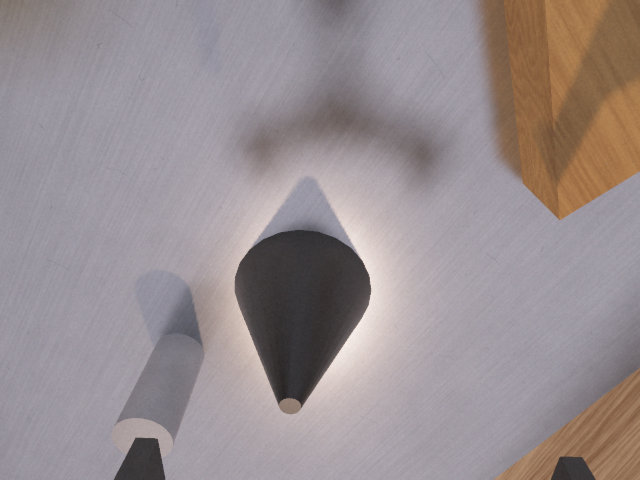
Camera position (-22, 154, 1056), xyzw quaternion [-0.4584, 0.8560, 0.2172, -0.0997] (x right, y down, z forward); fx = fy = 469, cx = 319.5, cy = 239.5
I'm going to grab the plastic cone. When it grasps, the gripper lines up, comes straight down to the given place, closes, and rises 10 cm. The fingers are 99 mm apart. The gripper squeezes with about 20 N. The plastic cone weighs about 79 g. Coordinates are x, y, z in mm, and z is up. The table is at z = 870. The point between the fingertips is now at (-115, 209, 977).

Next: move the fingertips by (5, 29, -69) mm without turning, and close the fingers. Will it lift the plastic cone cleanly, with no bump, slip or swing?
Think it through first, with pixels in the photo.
Open fingertips: (157, 328) and (404, 339)
Their height above the table: 38 mm
Way in: clear.
The fingers overlap it by 33 mm from their tips.
Width at the pads: 33 mm
Once gripped, the pads press on it about 20° from head-on.
Weight: about 79 g
Center of mass: (299, 316), 4 mm horizontally from the middle of where it's gripped
The pads can hold that.
Answer: Yes

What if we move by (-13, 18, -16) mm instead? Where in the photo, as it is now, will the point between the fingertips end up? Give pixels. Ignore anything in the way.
(327, 468)
